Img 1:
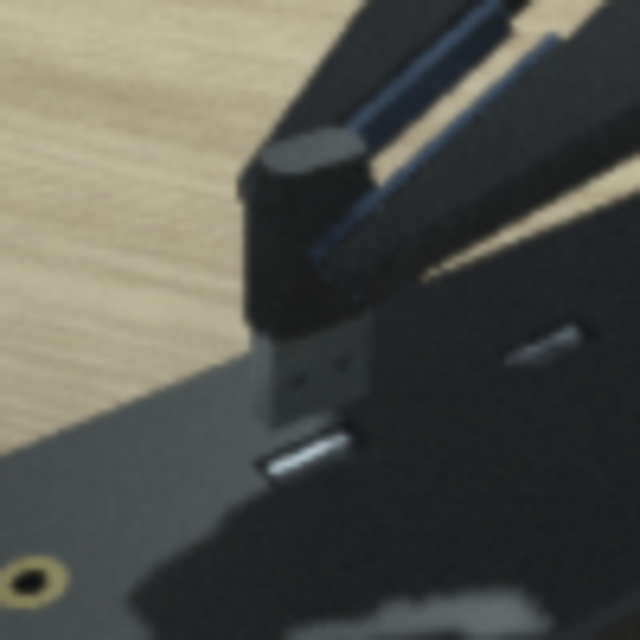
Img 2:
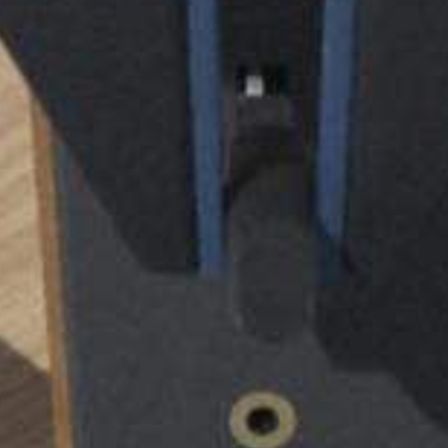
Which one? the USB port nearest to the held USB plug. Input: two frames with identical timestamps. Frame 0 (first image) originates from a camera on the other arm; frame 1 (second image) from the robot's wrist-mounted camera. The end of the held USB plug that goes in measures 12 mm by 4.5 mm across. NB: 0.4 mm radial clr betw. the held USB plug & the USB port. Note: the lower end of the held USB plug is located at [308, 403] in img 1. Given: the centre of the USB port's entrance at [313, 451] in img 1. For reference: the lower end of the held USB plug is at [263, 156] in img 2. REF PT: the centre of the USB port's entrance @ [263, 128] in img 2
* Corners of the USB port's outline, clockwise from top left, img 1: [250, 462], [349, 417], [376, 441], [276, 488]
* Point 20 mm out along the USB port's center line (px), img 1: [303, 300]
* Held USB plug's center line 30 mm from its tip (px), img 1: [313, 159]
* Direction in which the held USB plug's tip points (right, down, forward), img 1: [-0.08, 0.83, 0.55]
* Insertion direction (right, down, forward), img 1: [-0.01, 0.83, 0.55]
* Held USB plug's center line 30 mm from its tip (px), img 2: [274, 276]
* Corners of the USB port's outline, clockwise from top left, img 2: [236, 63], [290, 63], [289, 189], [237, 189]
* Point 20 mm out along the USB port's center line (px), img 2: [262, 210]
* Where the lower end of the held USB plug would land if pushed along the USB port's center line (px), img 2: [263, 130]
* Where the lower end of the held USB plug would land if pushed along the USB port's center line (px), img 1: [312, 452]
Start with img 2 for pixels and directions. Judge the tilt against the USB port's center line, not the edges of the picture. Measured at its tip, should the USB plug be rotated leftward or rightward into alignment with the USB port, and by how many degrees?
Rightward, 2.1°
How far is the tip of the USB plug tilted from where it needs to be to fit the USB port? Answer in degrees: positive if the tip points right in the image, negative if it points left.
-2.1°
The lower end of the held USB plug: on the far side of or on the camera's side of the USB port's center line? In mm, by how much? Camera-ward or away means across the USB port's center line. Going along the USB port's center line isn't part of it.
Far side, 0.2 mm
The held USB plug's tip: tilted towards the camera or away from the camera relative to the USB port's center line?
Away
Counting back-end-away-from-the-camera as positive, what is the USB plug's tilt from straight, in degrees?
-3.1 degrees
